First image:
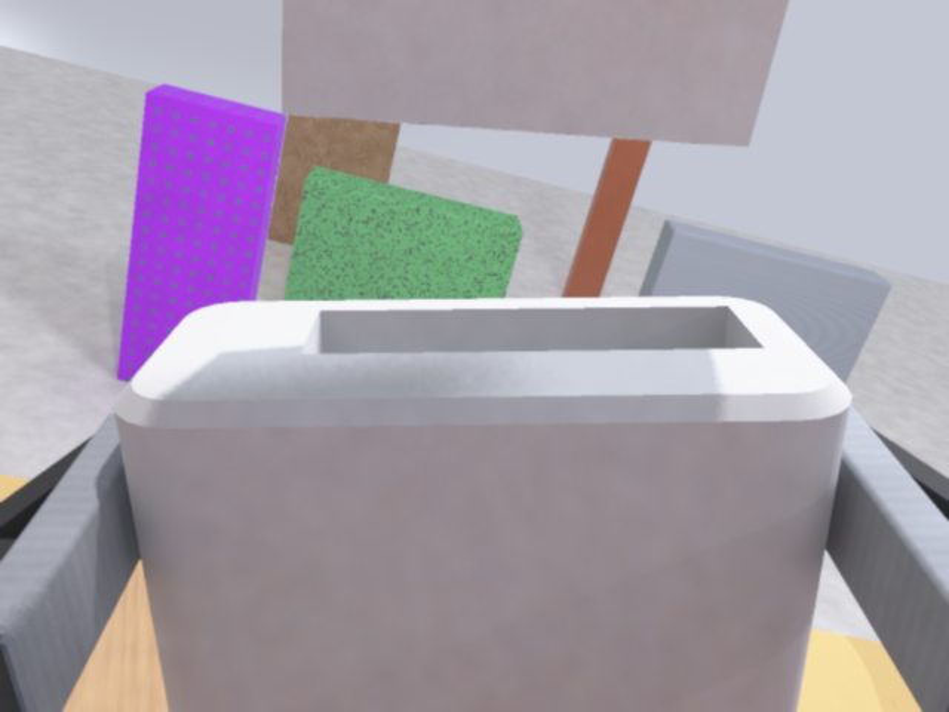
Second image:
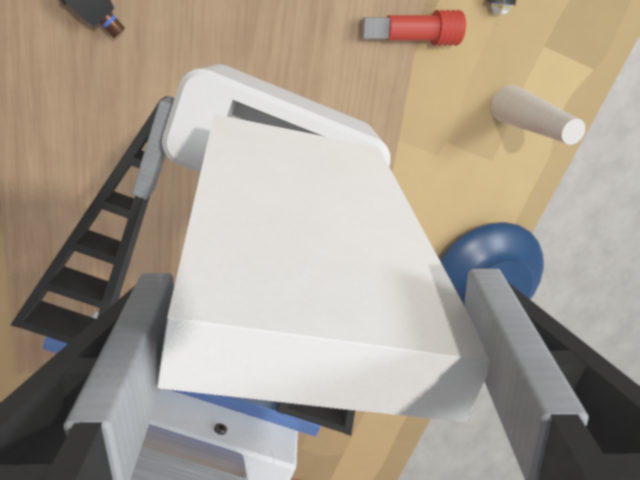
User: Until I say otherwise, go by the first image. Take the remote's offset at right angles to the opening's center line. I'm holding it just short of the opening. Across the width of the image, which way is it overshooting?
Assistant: To the left.
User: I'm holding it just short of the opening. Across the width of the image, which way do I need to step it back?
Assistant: To the right.
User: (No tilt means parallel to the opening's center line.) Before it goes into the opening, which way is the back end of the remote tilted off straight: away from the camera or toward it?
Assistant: The back end is tilted 7° toward the camera.
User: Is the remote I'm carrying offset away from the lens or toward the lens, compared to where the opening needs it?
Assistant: It's offset away from the lens.
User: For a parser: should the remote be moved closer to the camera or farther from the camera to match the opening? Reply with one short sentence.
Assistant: It should be moved closer to the camera.
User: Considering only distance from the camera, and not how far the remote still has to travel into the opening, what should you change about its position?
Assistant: Move it closer to the camera
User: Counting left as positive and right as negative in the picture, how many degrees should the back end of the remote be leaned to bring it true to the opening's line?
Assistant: 7°
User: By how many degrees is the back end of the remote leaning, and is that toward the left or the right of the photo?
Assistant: 7°, toward the right.
